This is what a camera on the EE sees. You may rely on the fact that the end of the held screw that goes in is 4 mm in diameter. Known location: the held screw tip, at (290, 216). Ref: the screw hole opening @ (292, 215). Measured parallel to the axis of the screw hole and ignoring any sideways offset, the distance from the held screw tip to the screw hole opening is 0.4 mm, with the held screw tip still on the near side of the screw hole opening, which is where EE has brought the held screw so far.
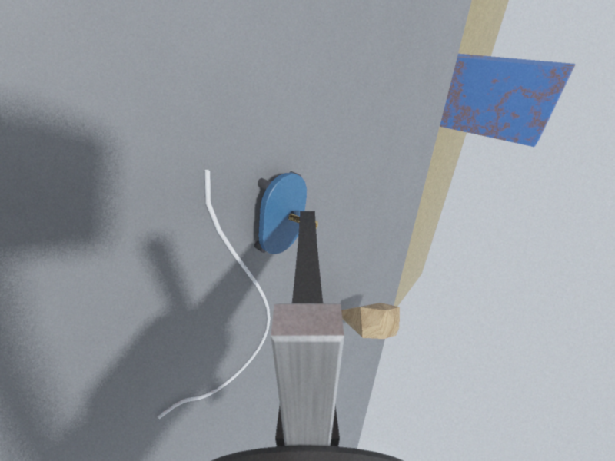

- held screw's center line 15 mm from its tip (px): (311, 224)
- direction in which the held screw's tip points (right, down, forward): [-0.85, -0.32, 0.42]
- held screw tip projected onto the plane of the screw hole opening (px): (289, 216)
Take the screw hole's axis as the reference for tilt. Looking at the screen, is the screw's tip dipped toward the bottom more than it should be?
Yes
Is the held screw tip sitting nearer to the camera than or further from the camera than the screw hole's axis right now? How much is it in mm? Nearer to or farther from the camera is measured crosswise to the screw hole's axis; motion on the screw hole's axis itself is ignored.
nearer, 2.2 mm
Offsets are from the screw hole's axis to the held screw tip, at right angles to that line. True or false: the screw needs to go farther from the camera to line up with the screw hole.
True
